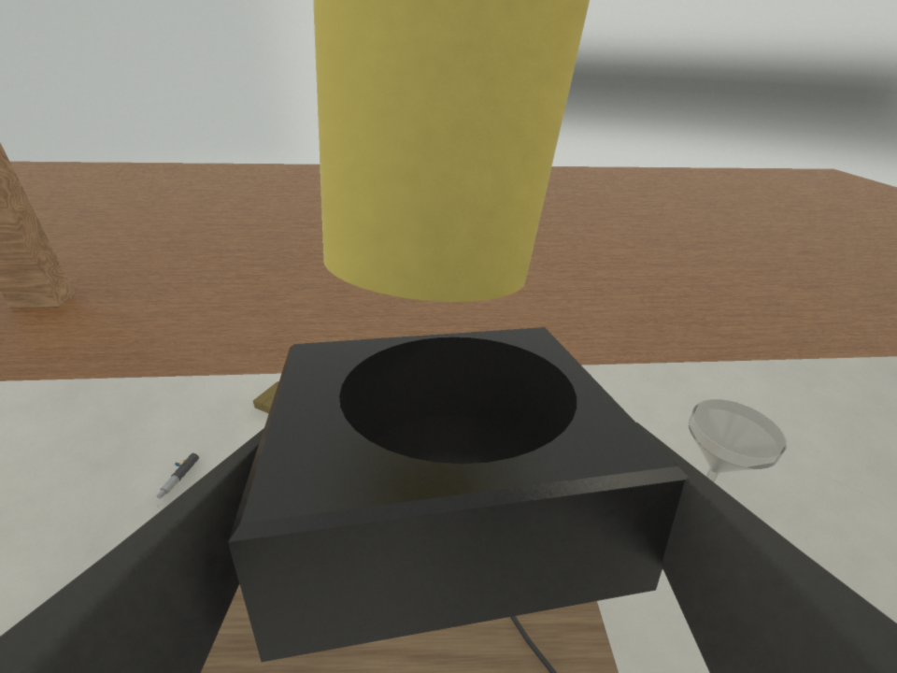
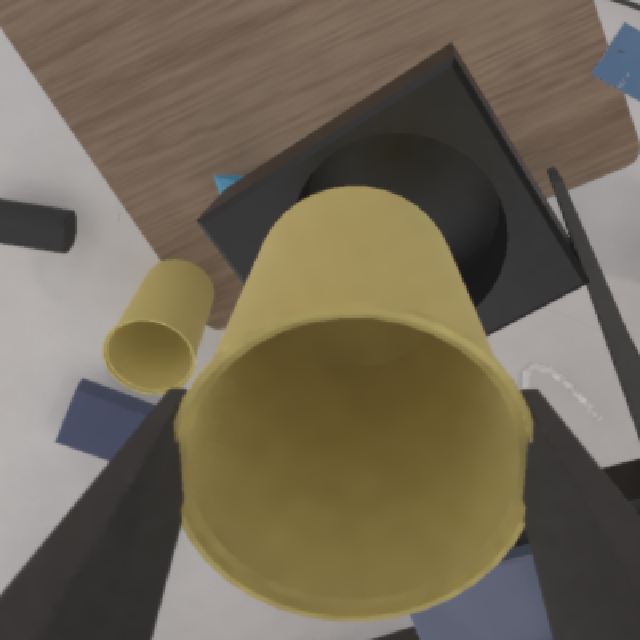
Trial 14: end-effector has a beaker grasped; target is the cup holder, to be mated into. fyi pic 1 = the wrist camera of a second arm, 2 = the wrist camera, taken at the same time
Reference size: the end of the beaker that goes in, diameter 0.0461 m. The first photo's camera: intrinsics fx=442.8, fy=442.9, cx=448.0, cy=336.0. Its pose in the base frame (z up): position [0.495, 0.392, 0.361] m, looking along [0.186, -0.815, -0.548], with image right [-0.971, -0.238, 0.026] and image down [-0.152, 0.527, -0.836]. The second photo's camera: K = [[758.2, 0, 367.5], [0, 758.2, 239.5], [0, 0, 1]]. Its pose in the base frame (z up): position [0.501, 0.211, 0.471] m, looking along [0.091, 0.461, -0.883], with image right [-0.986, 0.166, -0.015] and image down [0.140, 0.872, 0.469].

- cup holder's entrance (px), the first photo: (457, 385)
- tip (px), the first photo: (426, 264)
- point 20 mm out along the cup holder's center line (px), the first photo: (459, 311)
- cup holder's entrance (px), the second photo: (398, 239)
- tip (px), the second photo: (355, 281)
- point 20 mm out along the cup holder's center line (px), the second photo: (394, 267)
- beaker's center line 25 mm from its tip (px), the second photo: (354, 328)
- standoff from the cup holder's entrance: 30 mm
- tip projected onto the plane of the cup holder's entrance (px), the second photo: (366, 237)
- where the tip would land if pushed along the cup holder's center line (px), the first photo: (428, 377)
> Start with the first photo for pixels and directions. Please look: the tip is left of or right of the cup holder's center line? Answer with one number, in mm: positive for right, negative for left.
-8
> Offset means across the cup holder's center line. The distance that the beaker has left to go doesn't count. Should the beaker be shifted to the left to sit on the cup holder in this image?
No
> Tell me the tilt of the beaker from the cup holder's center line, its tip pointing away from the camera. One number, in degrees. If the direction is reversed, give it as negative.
1
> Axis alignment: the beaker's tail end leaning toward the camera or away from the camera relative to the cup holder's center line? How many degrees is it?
toward, 1 degree
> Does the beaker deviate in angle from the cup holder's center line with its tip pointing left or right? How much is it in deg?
left, 6 degrees
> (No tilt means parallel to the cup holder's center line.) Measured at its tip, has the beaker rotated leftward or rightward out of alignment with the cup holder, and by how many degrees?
Leftward, 6°
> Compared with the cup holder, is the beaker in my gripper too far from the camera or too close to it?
It's too far from the camera.
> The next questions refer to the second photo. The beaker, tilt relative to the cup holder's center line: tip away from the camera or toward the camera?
away
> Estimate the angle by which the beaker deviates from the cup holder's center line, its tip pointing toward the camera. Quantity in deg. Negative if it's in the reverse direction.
-2
